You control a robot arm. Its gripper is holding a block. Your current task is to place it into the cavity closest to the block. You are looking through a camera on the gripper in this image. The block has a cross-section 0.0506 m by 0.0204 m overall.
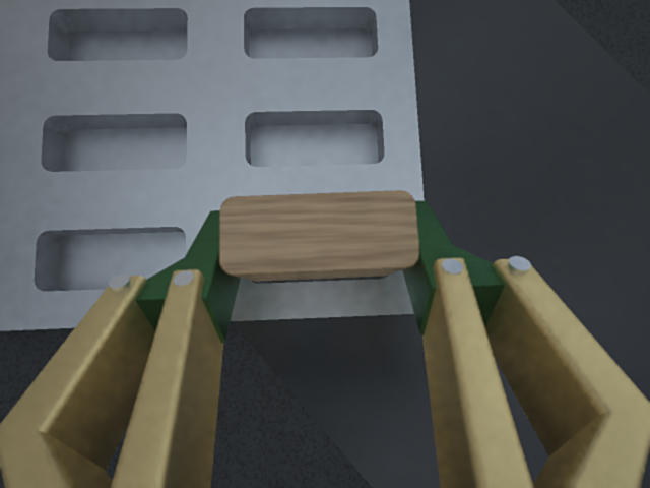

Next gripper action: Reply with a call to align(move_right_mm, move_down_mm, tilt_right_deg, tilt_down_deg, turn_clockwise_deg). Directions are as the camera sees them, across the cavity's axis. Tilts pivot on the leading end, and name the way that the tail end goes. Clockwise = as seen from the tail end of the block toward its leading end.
align(0.0, 0.4, 1, 2, 0)
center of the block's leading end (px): x=319, y=248
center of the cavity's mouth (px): x=319, y=251
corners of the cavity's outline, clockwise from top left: x=246, y=224, x=388, y=219, x=392, y=278, x=246, y=283
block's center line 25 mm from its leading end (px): x=319, y=234
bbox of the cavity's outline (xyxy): [246, 219, 392, 283]
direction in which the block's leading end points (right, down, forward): [-0.01, 0.15, 0.99]
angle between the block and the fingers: 50°
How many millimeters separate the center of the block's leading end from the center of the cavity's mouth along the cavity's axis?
Unclear when looking along the axis: about 0 to 13 mm. A side view would help.
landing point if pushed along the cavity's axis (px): x=319, y=250
